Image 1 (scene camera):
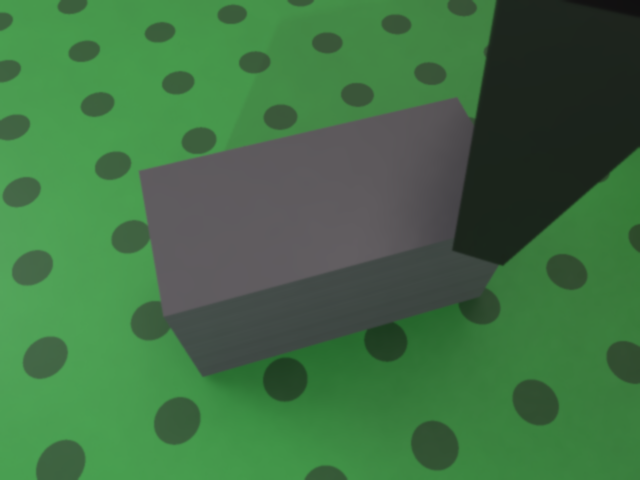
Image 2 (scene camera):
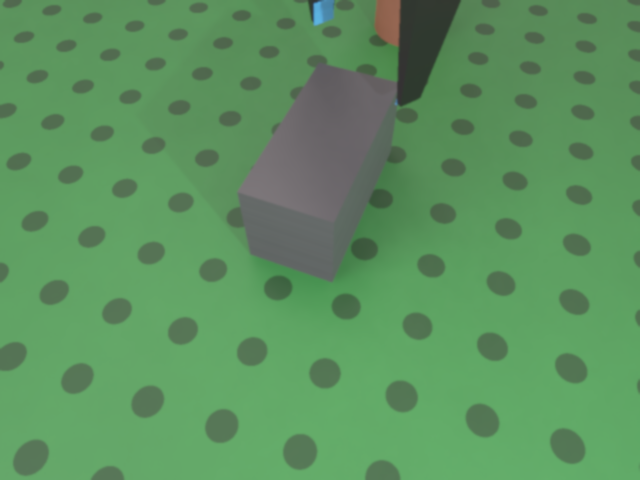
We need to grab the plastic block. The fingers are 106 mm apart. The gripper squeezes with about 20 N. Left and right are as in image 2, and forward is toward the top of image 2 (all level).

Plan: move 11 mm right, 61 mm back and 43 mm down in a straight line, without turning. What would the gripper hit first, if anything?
The plastic block
